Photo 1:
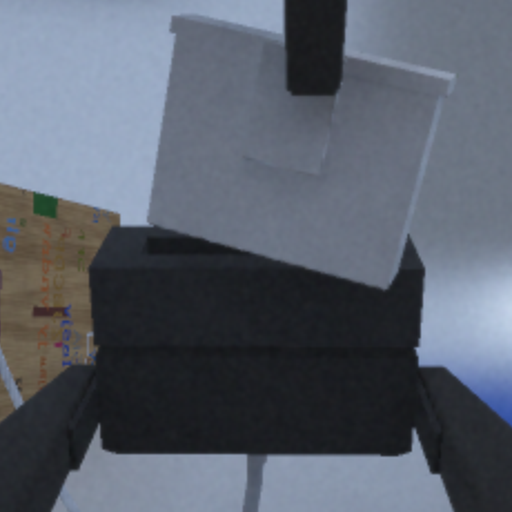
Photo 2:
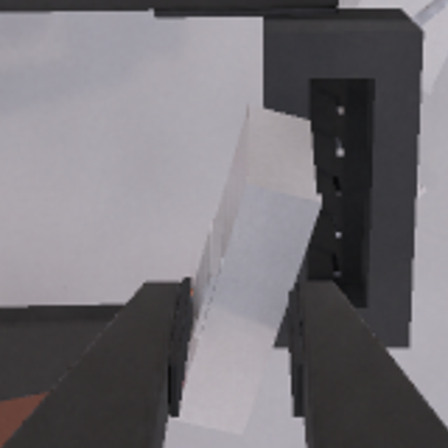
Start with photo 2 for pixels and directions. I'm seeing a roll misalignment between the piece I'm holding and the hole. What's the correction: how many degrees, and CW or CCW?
16° CCW

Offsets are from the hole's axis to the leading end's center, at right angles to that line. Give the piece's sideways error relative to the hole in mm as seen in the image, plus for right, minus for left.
-13.3 mm

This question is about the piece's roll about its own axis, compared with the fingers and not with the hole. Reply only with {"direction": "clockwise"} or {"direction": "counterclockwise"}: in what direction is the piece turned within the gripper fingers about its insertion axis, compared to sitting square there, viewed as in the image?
{"direction": "clockwise"}

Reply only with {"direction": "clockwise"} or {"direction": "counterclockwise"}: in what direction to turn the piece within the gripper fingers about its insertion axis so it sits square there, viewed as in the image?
{"direction": "counterclockwise"}

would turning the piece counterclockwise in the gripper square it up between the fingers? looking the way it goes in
yes

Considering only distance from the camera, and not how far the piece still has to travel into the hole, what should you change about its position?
Move it closer to the camera

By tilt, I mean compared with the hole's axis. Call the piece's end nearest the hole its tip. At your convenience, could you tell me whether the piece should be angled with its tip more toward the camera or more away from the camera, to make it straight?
Away
